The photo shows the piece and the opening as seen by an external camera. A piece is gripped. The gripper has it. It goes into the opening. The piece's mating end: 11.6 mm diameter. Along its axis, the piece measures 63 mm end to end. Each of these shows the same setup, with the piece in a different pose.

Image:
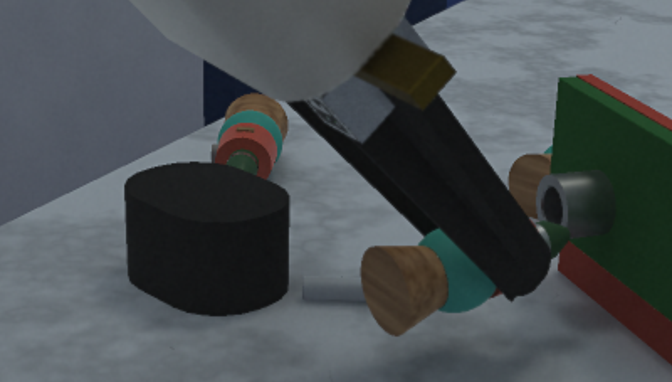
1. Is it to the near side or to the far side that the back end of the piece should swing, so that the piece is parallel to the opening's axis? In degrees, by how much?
8 deg to the far side

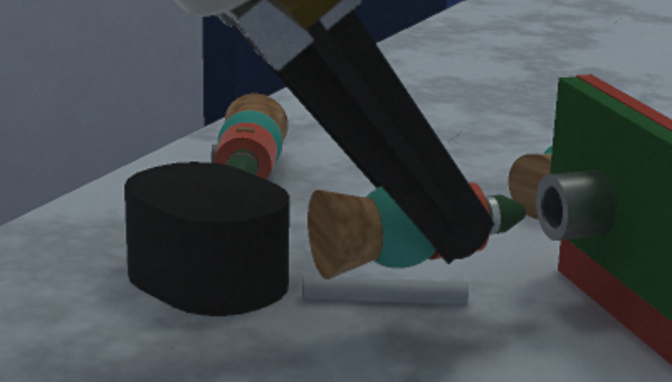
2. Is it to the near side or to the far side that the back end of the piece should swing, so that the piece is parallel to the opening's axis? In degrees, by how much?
0 deg

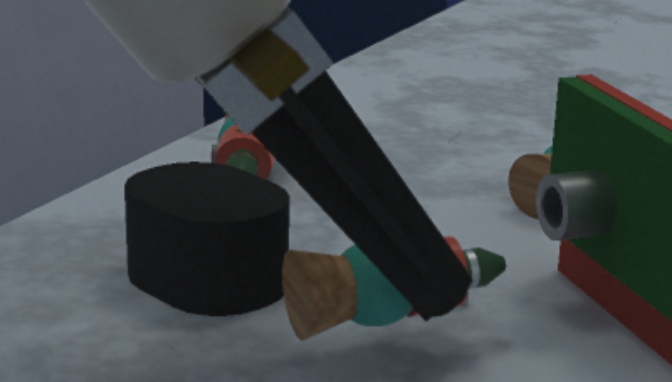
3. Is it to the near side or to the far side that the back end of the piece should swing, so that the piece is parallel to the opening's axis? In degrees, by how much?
1 deg to the near side

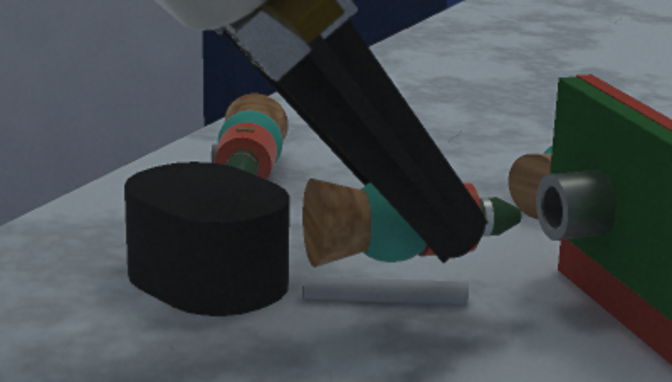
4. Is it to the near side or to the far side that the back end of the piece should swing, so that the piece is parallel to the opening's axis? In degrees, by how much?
4 deg to the near side

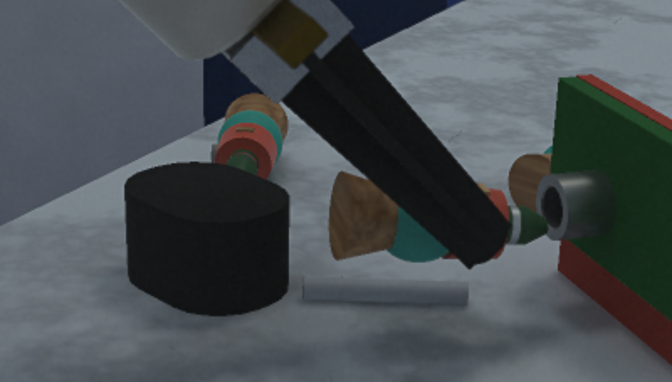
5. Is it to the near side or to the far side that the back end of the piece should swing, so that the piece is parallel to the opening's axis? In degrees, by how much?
5 deg to the near side

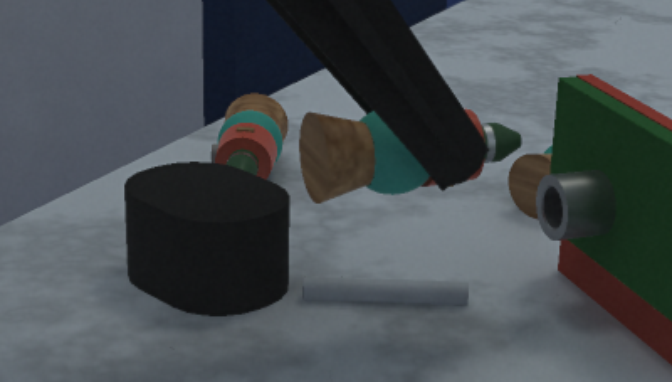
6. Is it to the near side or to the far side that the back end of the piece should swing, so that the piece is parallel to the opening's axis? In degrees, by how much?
0 deg

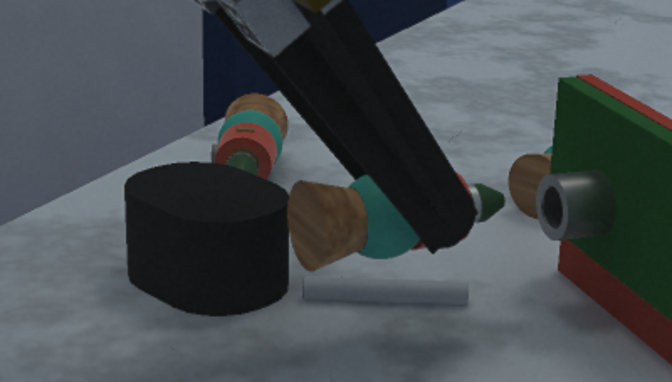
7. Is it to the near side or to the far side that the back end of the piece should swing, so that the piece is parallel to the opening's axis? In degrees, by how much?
5 deg to the far side

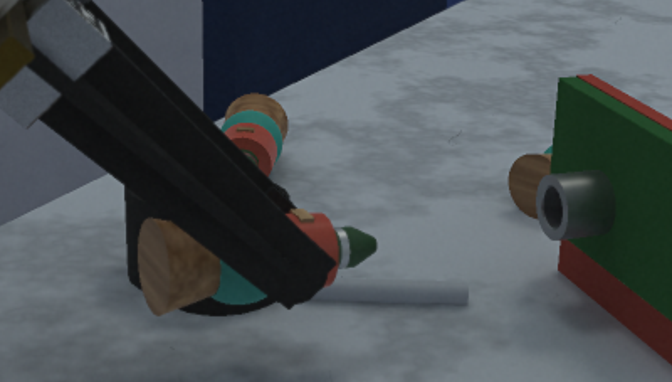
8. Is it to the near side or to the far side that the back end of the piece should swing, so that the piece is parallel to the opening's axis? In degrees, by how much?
6 deg to the far side
